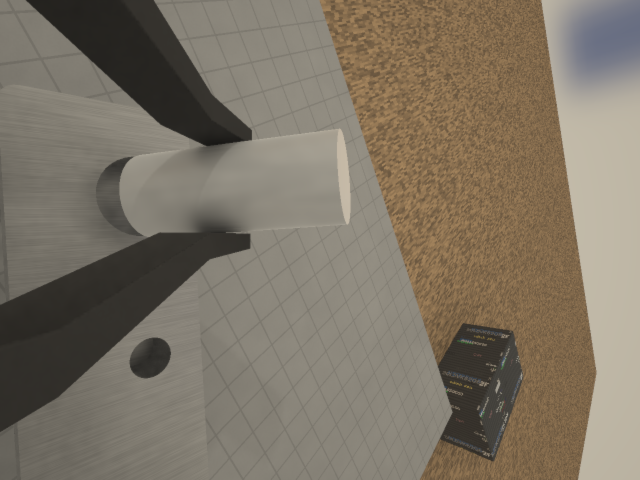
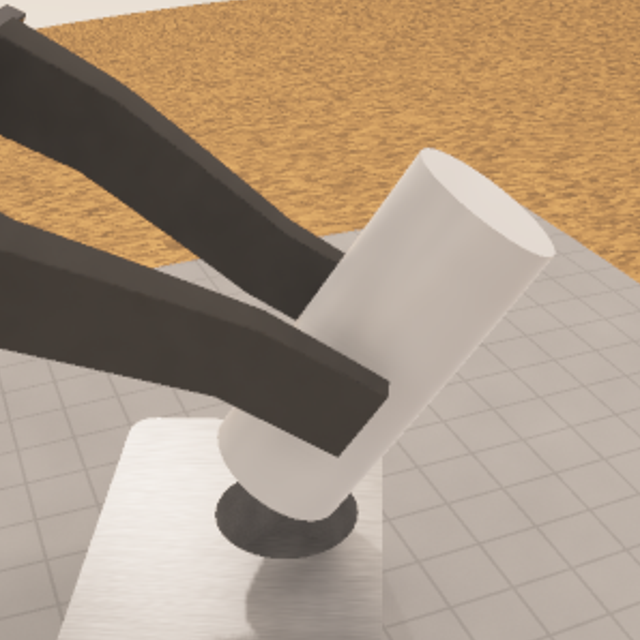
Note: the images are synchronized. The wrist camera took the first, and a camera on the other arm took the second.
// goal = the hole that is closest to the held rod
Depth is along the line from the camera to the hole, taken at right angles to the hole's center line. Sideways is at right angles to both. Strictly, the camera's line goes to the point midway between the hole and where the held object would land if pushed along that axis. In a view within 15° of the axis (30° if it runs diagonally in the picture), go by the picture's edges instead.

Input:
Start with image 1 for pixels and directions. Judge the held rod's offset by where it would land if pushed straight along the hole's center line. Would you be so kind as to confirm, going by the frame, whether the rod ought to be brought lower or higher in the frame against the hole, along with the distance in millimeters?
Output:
Higher, 1.2 mm
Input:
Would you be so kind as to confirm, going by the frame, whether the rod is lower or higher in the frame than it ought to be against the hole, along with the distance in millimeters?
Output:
Lower, 1.2 mm
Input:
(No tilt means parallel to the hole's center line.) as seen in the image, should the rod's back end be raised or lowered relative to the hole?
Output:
it should be raised.
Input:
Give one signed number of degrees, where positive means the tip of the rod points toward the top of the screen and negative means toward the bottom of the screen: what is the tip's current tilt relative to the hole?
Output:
11
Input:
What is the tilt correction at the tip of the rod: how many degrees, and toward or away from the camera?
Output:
32° away from the camera
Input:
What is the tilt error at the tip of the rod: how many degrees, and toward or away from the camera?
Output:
32° toward the camera
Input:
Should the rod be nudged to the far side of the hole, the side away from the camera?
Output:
Yes
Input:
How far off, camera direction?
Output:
1.7 mm too close to the camera.
